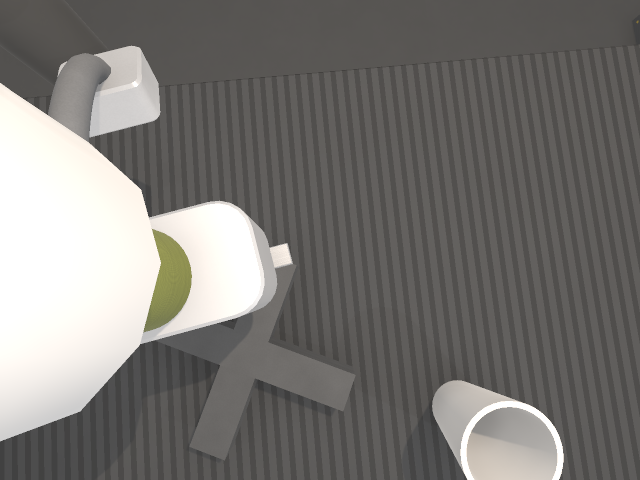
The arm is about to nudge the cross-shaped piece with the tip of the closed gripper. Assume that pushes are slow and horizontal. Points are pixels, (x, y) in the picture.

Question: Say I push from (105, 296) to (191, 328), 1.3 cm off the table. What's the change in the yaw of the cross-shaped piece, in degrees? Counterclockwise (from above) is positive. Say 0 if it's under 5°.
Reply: 0
